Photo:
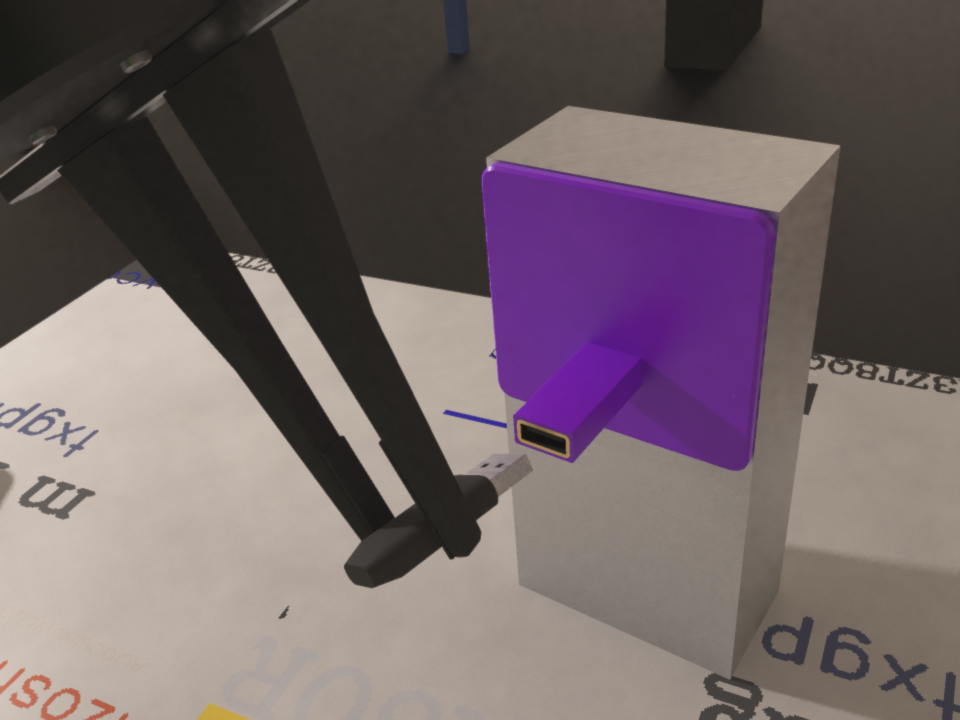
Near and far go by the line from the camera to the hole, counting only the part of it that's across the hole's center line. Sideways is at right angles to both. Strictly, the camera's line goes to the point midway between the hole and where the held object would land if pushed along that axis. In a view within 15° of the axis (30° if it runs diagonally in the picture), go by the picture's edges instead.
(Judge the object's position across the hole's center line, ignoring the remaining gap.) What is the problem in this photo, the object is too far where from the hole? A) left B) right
A

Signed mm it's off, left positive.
1.3 mm

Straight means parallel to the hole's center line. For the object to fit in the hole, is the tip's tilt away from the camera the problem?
No

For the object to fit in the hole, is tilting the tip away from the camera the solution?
Yes

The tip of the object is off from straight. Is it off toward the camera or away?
toward

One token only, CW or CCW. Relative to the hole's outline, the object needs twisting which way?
CW

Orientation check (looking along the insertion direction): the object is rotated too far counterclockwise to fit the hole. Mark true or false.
True

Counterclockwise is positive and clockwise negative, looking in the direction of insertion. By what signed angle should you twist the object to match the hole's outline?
-27.5°

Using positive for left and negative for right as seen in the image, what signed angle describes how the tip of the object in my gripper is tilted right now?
-8.2°

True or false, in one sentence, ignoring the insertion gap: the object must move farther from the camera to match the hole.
False, it must not move farther from the camera.
